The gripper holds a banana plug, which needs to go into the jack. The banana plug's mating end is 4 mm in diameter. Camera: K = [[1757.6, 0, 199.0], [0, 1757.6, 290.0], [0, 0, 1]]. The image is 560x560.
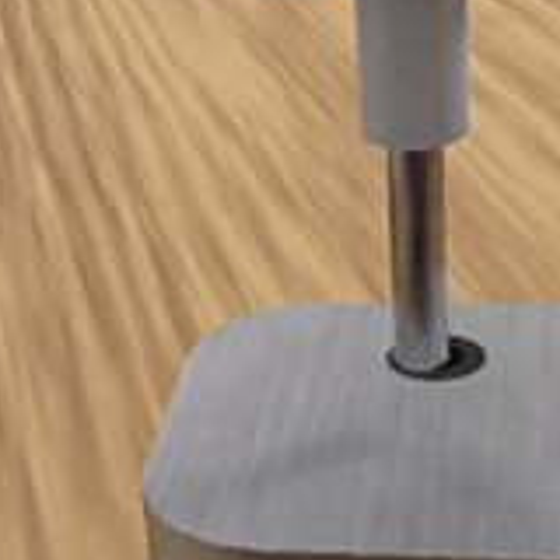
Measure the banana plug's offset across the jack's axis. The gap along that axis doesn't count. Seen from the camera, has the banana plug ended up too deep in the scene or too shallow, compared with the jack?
Too shallow

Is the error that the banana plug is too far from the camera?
No

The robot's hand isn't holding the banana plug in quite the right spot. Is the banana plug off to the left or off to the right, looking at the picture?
It's off to the left.
